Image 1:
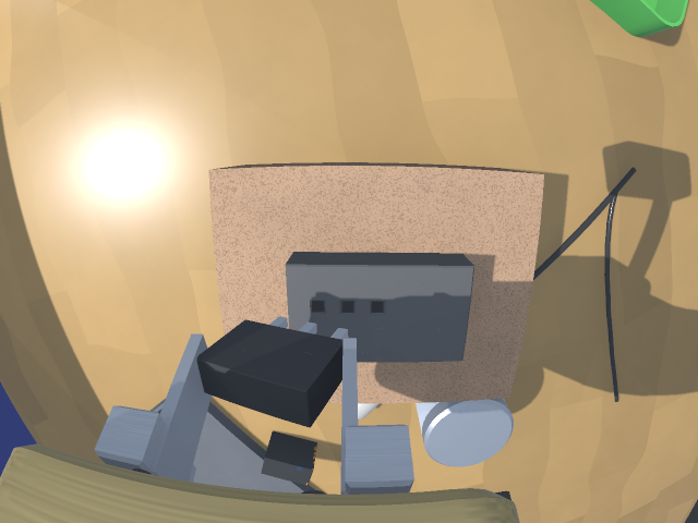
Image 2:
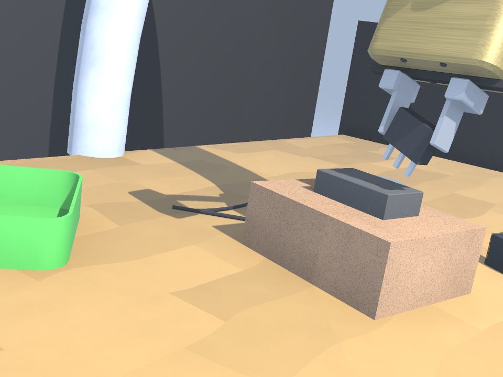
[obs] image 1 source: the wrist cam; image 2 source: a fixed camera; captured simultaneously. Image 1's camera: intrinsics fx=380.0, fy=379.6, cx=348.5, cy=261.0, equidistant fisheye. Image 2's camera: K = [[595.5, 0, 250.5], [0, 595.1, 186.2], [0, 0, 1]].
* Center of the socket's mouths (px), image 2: (378, 184)
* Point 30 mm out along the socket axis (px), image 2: (385, 147)
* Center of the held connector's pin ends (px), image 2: (395, 167)
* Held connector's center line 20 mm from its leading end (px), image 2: (408, 144)
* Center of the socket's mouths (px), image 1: (347, 307)
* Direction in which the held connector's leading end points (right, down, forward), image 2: [-0.37, 0.82, 0.44]
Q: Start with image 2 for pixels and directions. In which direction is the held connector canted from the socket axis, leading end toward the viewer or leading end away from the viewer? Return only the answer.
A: Away
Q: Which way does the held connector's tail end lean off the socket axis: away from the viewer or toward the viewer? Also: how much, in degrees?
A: 9.5° toward
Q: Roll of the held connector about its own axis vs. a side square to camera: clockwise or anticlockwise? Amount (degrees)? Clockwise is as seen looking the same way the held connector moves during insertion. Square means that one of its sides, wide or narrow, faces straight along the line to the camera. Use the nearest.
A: 32.1° clockwise
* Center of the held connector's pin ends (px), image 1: (312, 327)
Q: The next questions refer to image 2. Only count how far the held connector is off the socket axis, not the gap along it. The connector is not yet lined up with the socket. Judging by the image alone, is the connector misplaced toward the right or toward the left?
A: Toward the right
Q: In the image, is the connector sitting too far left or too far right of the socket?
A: Right
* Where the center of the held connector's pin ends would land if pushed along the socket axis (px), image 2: (390, 188)
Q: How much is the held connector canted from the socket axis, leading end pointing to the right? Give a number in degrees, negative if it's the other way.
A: -17.0
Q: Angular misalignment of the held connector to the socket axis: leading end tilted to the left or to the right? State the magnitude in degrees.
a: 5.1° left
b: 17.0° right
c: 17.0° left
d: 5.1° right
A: c
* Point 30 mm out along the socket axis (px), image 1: (345, 343)
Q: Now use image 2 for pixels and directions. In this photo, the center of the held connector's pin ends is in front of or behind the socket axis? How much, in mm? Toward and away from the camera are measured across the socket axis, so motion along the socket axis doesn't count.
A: 7 mm in front
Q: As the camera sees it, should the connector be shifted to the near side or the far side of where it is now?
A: the far side
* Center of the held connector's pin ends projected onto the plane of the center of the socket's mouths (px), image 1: (317, 308)
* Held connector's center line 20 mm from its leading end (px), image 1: (285, 355)
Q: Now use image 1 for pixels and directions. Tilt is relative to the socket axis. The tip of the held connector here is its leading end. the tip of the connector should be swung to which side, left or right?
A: left
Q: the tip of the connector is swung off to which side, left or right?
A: right
